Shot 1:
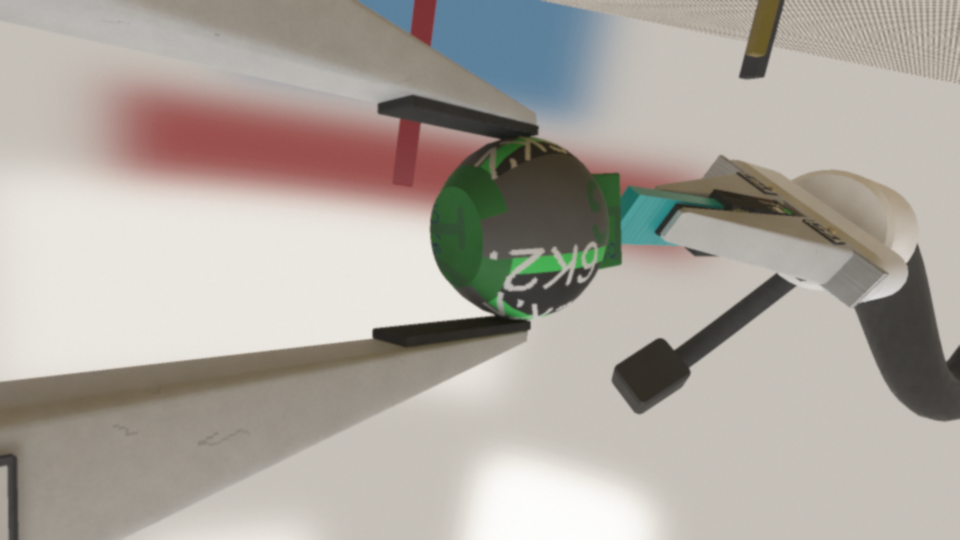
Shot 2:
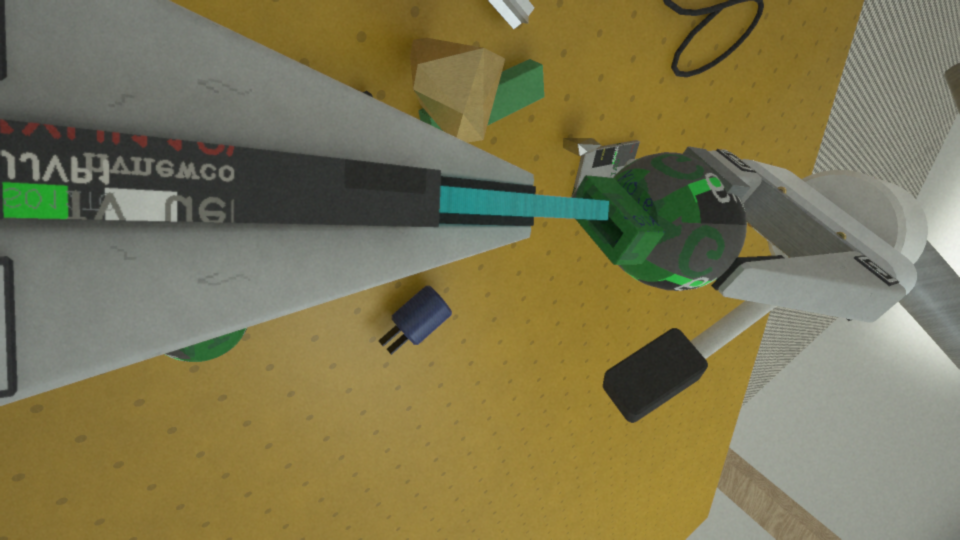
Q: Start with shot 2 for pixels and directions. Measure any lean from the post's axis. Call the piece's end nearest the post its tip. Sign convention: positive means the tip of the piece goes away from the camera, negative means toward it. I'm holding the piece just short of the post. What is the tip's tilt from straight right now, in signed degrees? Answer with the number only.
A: 9
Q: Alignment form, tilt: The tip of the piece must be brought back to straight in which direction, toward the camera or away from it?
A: The tip must be brought back 9° toward the camera.
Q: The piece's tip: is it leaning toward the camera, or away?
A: away
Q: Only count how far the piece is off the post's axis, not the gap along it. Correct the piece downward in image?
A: No
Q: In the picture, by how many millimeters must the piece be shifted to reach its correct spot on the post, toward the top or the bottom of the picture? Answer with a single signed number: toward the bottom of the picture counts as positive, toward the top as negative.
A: -2 mm
